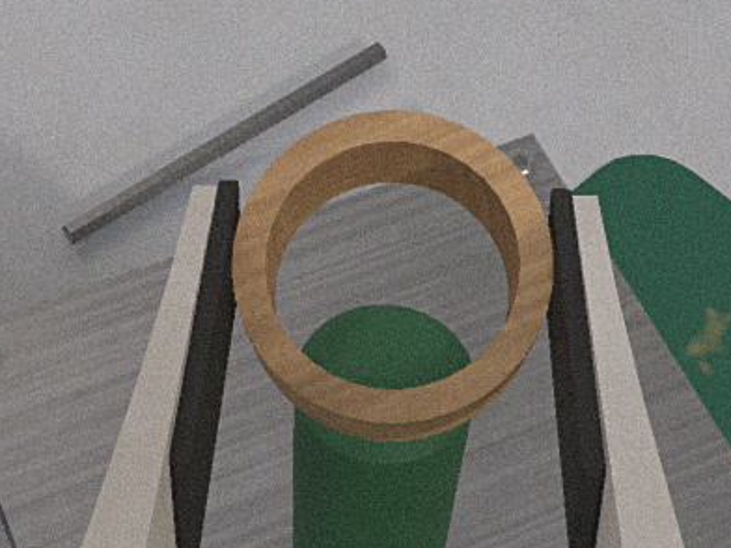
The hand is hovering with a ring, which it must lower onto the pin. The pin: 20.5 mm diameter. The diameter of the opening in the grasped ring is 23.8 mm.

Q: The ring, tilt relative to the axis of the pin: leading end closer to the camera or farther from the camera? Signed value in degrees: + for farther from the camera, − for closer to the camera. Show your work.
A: If it were straight, the ring would be seen about 32° from end-on
It's seen about 12° from end-on
Its top leans 32 - 12 = 20° closer to the camera, so its leading end points farther from the camera
Answer: +20
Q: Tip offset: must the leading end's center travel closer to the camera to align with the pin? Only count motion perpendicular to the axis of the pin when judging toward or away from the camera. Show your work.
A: Leading end at [391, 295], pin at [385, 372]
Gap along the axis ≈ 17.3 mm
Pushed straight on, it lands at [383, 378]
Its miss has a component of 6.0 px closer to the camera
Scale that way ≈ 7.86 px/mm
Offset = 6.0 / 7.86 = 0.8 mm
Answer: No
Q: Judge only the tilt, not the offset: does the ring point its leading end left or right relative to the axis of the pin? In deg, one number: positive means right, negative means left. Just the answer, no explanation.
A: +1
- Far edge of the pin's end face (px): [392, 310]
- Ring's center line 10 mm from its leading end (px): [392, 273]
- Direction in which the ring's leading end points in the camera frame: [0.02, 0.20, 0.98]
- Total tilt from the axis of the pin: 21°
